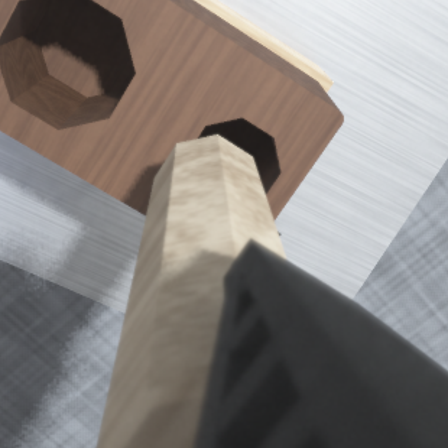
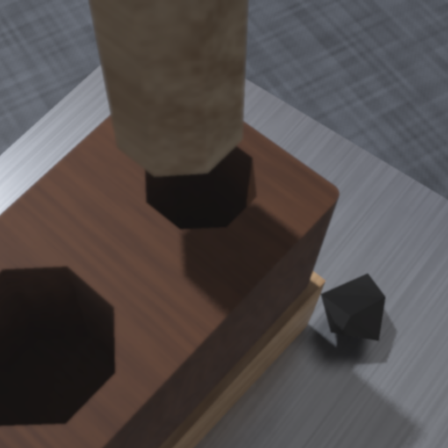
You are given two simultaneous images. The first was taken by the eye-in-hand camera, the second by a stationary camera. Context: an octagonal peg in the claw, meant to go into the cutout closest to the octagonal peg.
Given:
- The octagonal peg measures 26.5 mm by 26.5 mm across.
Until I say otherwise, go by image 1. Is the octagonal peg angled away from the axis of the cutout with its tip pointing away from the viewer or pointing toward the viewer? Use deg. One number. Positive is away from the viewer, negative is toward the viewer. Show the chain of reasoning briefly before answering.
If it were straight, the octagonal peg would be seen about 17° from end-on
It's seen about 15° from end-on
Its back end leans 17 - 15 = 2° toward the viewer, so its tip points away from the viewer
=> +2
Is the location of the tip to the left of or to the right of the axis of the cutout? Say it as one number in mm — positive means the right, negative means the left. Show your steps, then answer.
Tip at [207, 185], cutout at [233, 164]
Gap along the axis ≈ 35.0 mm
Pushed straight in, it lands at [209, 152]
Its miss has a component of 24.2 px to the left
Scale that way ≈ 3.2 px/mm
Offset = 24.2 / 3.2 = 7.6 mm
=> -7.6
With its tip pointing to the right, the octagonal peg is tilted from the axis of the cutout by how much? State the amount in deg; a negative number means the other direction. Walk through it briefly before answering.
Tip at [207, 185]
50 mm back along its center line: [211, 248]
If it were straight, that would be at [204, 258]
The difference has a component of 7.4 px to the right
At about 4.91 px/mm, that's 7.4 / 4.91 = 1.5 mm
Its back end leans asin(1.5 / 50) = 2° that way, so its tip points to the left
=> -2
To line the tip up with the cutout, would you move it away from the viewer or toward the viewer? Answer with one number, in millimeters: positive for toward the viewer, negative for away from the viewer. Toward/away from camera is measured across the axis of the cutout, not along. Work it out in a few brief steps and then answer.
Image 1: tip at [207, 185], cutout at [233, 164]
Image 2: tip at [178, 126], cutout at [199, 179]
Let g be the gap along the axis, d the offset away from image 1's camera, and s the offset to the right in image 1
s ≈ -7.6 mm
In image 1 it looks 5.1 mm out along the axis: 0.27 g + 0.96 d + 0.06 s = 5.1
In image 2 it looks 11.5 mm out along the axis: 0.5 g - 0.1 d + 0.86 s = 11.5
Solving: g = 35.2 mm, d = -4.1 mm
=> -4.1
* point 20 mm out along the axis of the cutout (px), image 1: [235, 183]
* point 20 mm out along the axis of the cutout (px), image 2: [201, 137]
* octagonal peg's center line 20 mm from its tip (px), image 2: [174, 65]
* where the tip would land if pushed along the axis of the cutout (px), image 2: [179, 203]
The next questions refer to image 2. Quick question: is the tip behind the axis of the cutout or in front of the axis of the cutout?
in front
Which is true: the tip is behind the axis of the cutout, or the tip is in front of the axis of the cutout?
in front
